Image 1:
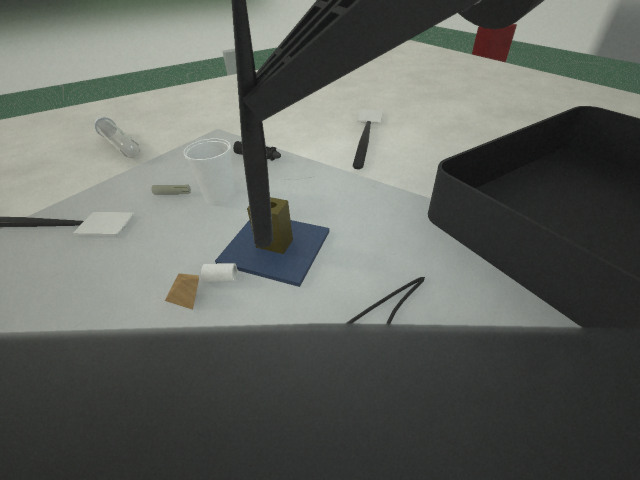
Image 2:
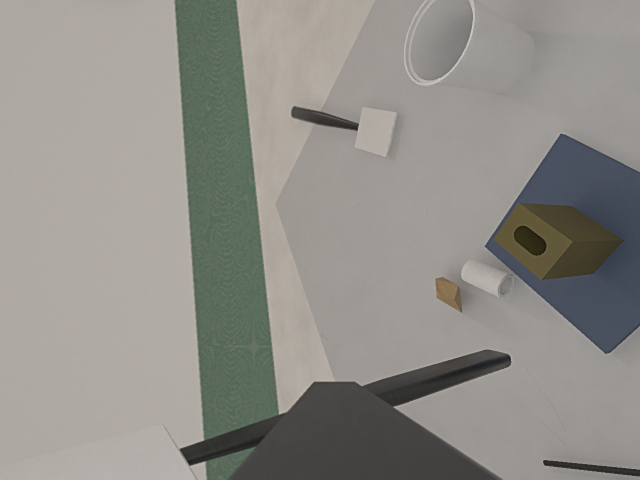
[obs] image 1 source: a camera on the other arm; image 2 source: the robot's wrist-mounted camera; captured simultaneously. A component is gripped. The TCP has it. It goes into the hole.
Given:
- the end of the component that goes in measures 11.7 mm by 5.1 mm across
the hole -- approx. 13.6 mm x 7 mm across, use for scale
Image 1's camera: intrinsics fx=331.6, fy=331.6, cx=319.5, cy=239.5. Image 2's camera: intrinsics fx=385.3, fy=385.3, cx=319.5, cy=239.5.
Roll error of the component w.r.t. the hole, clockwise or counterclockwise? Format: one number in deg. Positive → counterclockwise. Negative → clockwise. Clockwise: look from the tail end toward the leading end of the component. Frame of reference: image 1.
38
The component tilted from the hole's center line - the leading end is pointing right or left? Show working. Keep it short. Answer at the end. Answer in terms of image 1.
Leading end at (264, 245)
50 mm back along its center line: (256, 170)
If it were straight, that would be at (249, 172)
The difference has a component of 7.5 px right
At about 2.01 px/mm, that's 7.5 / 2.01 = 3.7 mm
Its tail end leans asin(3.7 / 50) = 4° that way, so its leading end points left
Answer: left
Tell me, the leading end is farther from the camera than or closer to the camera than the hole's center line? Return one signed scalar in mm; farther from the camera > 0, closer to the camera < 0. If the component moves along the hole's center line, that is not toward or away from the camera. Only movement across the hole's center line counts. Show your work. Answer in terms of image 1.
Image 1: leading end at (264, 245), hole at (267, 204)
Image 2: leading end at (502, 356), hole at (529, 240)
Let g be the gap along the axis, d the offset away from image 1's camera, and s the offset to the right in image 1
s ≈ -7.1 mm
In image 1 it looks -24.1 mm out along the axis: 0.82 g + 0.57 d + 0.01 s = -24.1
In image 2 it looks 44.6 mm across the axis (down is positive): -1.0 d + 0.09 s = 44.6
Solving: g = 2.1 mm, d = -45.2 mm
Answer: -45.2
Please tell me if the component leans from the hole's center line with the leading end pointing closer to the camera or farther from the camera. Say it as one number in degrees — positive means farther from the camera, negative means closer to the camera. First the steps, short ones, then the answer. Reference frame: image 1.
Leading end at (264, 245)
50 mm back along its center line: (256, 170)
If it were straight, that would be at (249, 172)
The difference has a component of 0.9 px farther from the camera
At about 0.98 px/mm, that's 0.9 / 0.98 = 0.9 mm
Its tail end leans asin(0.9 / 50) = 1° that way, so its leading end points closer to the camera
Answer: -1
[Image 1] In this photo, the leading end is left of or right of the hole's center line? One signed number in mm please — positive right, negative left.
-7.1
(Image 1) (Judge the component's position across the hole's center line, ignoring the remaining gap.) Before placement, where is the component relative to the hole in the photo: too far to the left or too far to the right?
It's too far to the left.
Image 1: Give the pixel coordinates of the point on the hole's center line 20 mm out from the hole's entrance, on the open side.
(263, 179)
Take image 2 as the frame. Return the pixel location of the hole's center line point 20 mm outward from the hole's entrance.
(495, 241)
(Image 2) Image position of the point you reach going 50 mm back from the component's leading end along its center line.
(414, 384)
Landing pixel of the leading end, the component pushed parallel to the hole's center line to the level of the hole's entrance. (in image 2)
(505, 355)
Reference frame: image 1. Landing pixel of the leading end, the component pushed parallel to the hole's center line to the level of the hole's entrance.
(264, 248)
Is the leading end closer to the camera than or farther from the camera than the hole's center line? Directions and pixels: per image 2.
farther
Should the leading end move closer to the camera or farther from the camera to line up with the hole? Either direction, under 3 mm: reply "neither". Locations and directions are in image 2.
closer
